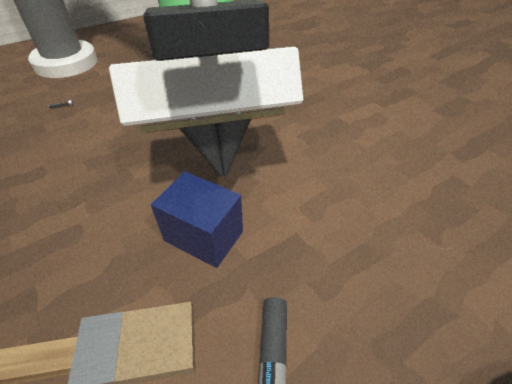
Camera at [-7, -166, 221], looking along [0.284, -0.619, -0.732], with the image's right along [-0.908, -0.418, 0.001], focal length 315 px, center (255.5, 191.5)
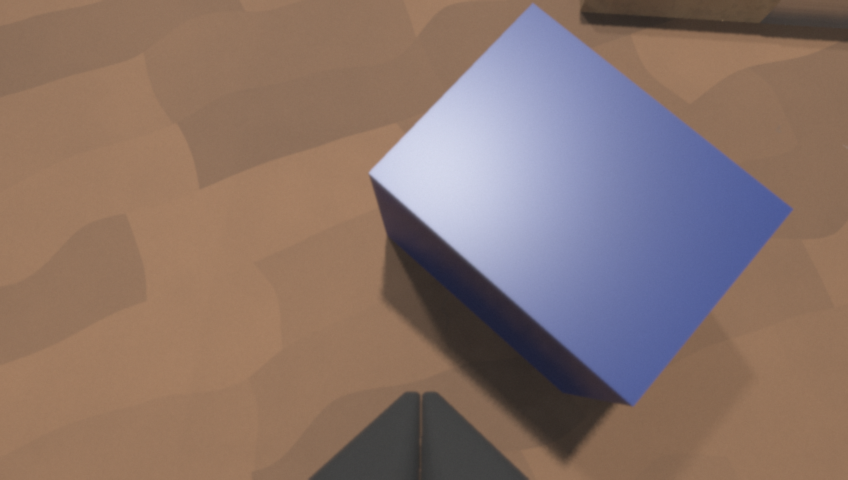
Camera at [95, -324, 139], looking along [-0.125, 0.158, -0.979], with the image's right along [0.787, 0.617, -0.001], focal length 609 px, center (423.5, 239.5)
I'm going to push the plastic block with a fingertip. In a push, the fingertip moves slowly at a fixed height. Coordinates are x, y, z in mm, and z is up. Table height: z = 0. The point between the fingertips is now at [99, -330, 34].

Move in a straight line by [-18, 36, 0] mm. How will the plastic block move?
It slides, and turns clockwise by about 20° (seen from above).

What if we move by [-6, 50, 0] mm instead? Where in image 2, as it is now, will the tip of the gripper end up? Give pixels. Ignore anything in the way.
[563, 161]

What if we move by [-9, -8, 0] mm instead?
[349, 412]

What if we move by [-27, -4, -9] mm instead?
[292, 332]
